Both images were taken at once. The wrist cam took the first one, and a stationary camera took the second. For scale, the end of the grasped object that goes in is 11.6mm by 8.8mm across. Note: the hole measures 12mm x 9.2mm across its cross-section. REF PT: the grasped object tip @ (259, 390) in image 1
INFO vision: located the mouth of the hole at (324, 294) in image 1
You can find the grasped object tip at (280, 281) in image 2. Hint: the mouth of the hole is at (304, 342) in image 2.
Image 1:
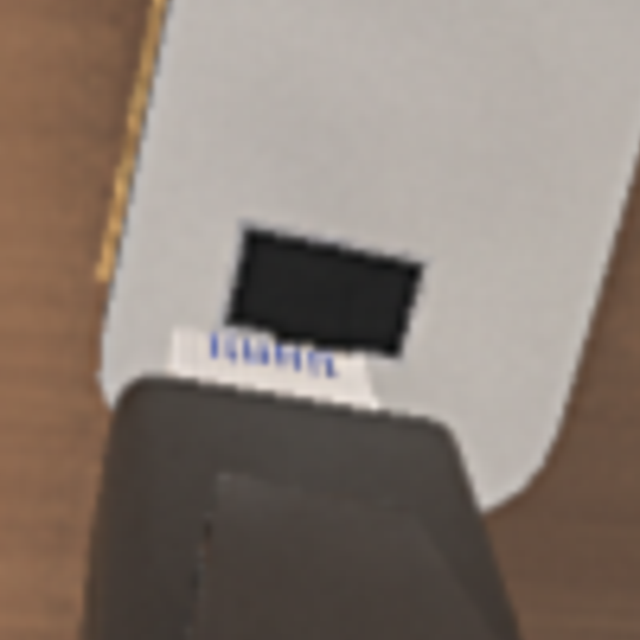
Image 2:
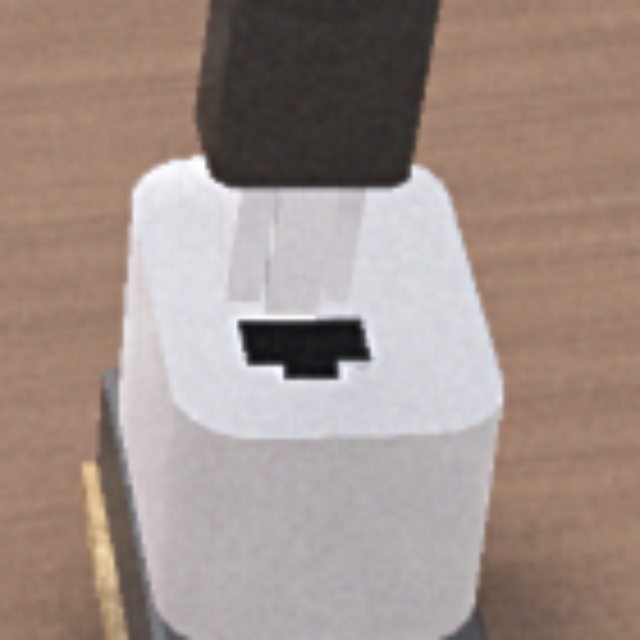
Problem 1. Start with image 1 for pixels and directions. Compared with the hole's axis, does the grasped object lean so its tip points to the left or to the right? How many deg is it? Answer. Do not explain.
2.3° left
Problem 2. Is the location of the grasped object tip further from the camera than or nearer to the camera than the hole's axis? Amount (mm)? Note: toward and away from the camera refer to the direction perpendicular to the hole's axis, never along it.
2.5 mm further
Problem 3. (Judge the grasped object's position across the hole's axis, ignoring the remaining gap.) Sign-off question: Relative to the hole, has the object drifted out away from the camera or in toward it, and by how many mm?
Out away from the camera, 2.5 mm
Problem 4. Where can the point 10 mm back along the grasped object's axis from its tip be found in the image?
(267, 461)
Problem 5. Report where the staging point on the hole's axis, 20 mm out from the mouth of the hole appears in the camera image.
(336, 414)
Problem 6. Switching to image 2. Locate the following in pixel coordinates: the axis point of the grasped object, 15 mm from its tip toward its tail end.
(300, 150)
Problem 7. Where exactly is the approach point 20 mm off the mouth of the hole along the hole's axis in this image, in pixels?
(322, 170)
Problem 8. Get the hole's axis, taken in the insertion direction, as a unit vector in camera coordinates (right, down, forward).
[-0.01, 0.77, 0.64]
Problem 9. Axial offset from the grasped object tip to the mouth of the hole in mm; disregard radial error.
10.0 mm
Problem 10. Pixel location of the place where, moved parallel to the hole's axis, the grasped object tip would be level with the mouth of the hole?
(272, 366)
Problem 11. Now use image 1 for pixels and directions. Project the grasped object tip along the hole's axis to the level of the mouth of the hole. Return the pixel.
(259, 332)
